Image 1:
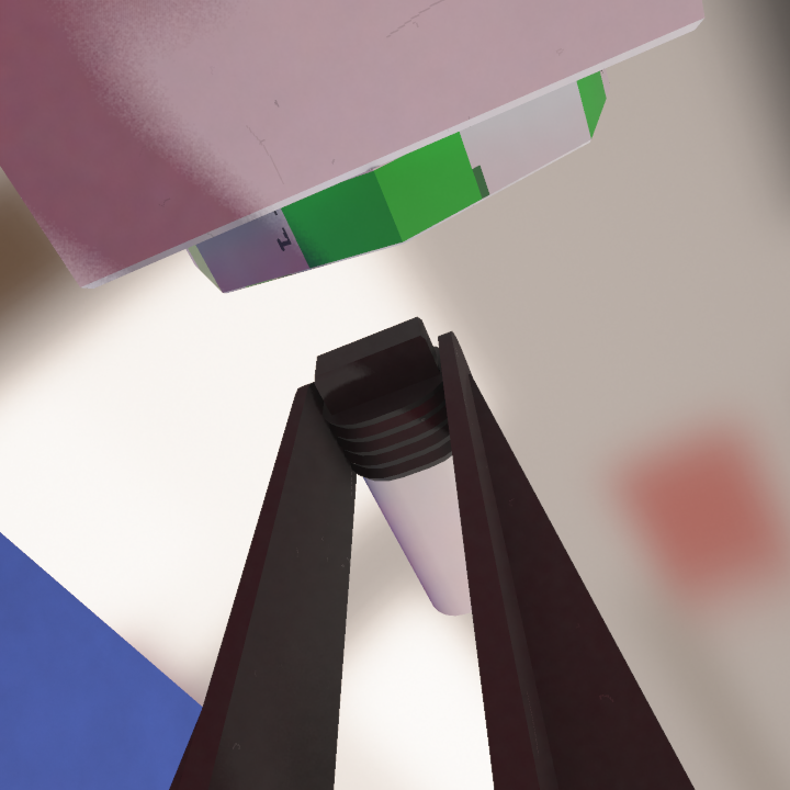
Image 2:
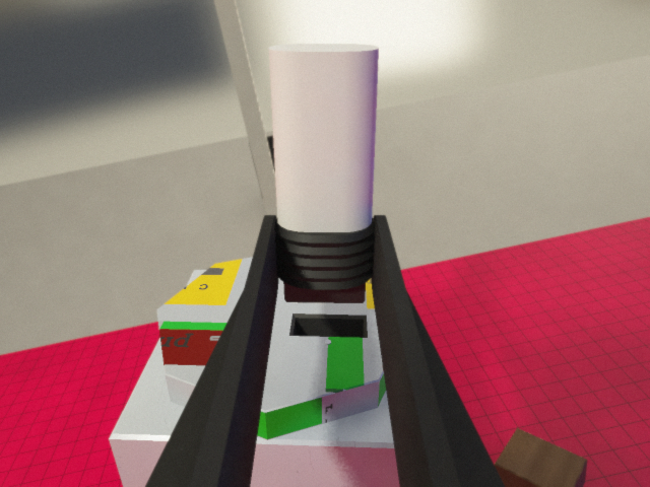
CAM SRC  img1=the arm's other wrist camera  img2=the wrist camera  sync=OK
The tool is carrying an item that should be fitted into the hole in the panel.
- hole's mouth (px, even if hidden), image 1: (318, 221)
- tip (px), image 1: (366, 346)
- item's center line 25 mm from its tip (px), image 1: (415, 448)
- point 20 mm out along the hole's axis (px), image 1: (360, 313)
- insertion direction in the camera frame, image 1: [-0.38, -0.81, -0.45]
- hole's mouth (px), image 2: (328, 325)
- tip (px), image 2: (325, 294)
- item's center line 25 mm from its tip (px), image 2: (324, 212)
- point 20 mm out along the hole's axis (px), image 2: (329, 273)
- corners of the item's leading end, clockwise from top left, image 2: (289, 286), (361, 287), (362, 303), (286, 302)
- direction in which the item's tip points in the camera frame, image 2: [0.00, 0.89, 0.45]
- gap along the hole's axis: 21.5 mm
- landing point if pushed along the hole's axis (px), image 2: (325, 353)
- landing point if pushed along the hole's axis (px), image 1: (316, 240)
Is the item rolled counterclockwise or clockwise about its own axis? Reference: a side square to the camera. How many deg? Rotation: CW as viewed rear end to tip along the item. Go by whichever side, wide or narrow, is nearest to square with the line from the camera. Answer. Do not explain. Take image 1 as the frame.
counterclockwise, 11°
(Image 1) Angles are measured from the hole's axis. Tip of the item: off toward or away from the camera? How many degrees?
Toward, 2°
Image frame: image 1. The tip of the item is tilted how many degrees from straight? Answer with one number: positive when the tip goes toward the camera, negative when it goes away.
+2°
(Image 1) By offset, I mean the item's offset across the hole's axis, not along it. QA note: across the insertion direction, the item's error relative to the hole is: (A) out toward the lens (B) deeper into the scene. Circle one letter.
A
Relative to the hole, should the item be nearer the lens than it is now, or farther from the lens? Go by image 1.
Farther
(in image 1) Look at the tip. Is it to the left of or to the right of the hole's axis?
left
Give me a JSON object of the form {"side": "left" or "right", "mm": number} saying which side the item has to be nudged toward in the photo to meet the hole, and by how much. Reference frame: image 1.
{"side": "right", "mm": 1.6}
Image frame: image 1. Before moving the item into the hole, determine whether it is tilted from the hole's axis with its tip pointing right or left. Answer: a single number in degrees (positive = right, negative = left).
-1
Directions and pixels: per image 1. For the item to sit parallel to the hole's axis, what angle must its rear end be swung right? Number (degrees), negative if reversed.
-1
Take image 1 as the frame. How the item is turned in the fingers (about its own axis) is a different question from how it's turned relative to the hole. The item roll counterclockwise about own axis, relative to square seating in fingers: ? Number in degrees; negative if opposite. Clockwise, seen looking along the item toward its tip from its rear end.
-2
